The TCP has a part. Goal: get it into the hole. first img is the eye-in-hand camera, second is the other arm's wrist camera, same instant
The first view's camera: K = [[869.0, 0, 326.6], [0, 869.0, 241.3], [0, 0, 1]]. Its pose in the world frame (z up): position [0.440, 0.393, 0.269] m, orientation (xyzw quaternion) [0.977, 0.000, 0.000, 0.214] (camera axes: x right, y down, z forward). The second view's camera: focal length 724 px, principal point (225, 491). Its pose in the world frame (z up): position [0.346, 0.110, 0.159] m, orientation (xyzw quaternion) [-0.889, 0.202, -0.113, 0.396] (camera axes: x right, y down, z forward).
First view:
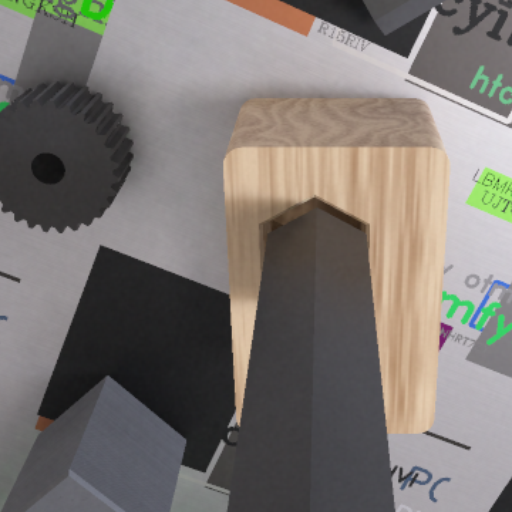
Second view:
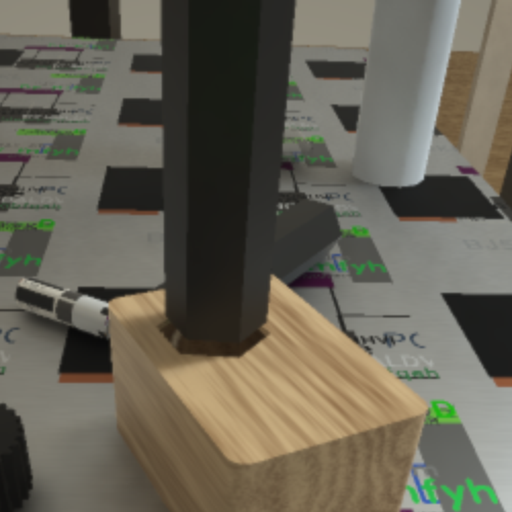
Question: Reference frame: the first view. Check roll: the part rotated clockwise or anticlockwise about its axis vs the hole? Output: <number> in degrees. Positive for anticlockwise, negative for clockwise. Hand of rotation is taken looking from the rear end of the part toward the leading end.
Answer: 0
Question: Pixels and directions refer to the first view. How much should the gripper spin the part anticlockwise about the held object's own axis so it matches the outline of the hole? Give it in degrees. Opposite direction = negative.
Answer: 0
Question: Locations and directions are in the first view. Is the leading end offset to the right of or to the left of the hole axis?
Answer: Right
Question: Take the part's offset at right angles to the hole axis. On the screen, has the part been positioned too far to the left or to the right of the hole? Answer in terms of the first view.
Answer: It has been positioned too far to the right.
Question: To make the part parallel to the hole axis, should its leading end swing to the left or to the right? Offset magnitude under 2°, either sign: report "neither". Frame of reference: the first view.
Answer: neither
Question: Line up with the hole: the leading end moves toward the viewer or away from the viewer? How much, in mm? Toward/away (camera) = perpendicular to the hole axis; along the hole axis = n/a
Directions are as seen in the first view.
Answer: Toward, 0.1 mm
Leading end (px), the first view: (317, 259)
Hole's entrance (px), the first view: (314, 253)
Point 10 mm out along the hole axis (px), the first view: (314, 268)
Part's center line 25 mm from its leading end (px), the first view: (316, 303)
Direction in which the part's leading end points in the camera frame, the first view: [0.00, -0.42, 0.91]
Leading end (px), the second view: (215, 318)
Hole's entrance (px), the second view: (213, 330)
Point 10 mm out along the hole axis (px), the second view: (214, 300)
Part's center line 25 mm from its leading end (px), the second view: (218, 238)
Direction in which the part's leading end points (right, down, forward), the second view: [-0.04, 0.75, 0.66]
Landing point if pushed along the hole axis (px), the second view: (215, 329)
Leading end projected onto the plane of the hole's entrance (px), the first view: (317, 253)
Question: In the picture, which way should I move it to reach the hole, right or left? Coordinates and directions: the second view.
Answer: left
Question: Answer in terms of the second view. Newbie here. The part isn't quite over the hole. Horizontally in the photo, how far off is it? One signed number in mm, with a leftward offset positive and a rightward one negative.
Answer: -0.7 mm
